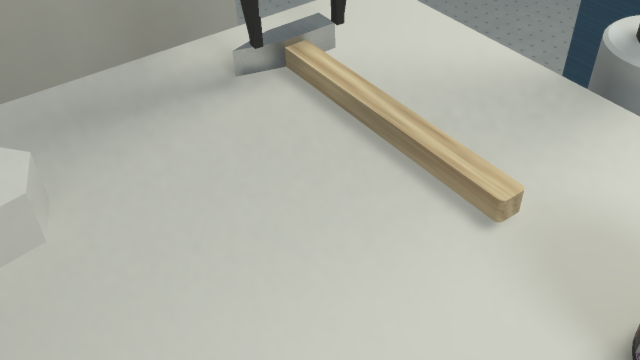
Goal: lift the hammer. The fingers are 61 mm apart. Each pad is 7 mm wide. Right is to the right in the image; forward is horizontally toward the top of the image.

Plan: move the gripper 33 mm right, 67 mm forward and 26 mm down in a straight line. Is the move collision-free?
No.
